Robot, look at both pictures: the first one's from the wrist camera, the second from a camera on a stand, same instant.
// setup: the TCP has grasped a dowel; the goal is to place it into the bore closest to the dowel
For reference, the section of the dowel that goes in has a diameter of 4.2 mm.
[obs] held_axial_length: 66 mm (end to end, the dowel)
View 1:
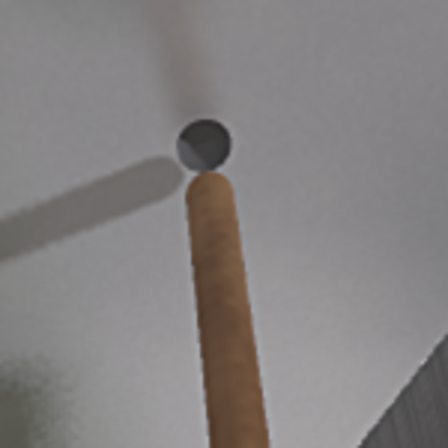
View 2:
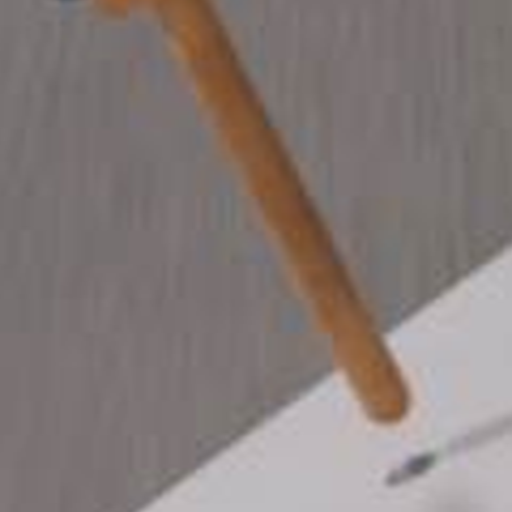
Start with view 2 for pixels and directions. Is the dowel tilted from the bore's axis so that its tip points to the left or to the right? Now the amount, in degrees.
left, 2°
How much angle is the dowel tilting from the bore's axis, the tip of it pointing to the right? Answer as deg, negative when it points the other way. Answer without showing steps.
-2
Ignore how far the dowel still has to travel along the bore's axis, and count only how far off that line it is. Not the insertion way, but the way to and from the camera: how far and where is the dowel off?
0.9 mm too far from the camera
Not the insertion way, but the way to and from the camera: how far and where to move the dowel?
0.9 mm closer to the camera
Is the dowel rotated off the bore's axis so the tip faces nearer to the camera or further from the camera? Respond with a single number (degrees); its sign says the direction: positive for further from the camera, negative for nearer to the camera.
1
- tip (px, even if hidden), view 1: (208, 184)
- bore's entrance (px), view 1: (203, 146)
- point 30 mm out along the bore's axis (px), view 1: (245, 368)
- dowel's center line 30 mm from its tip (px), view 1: (236, 420)
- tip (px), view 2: (397, 420)
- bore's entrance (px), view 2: (412, 468)
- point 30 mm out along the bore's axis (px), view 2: (236, 154)
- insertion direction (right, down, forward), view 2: [0.42, 0.86, 0.28]
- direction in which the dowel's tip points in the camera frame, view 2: [0.39, 0.87, 0.30]
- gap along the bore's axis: 3.9 mm
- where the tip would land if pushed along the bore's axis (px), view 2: (419, 460)
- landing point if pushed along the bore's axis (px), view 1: (203, 159)
